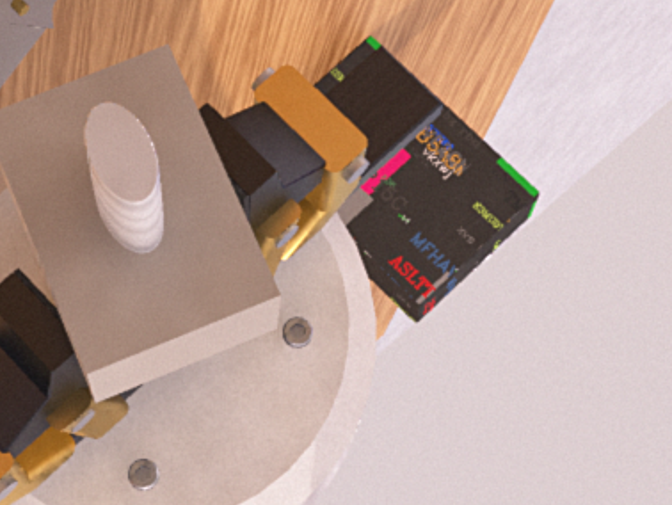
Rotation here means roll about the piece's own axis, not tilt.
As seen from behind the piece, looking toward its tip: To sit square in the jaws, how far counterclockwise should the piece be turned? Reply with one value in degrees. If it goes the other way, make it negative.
-20
